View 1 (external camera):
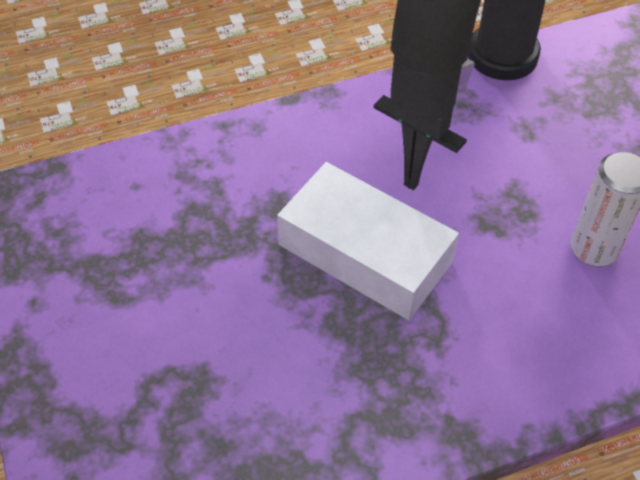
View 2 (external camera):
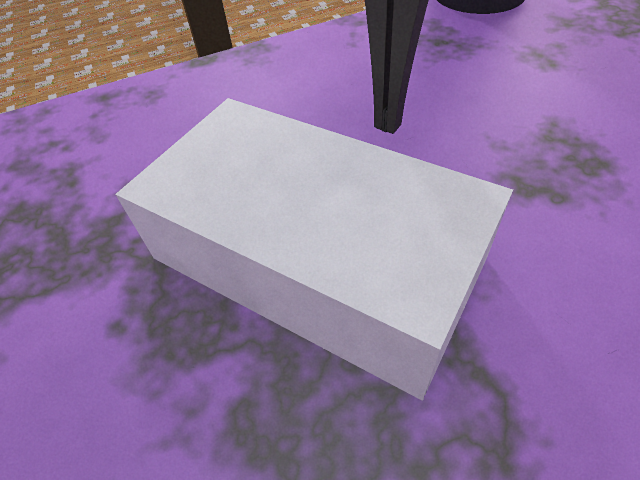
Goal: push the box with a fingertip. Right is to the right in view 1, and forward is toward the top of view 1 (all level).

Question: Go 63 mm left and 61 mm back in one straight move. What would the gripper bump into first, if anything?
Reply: The box
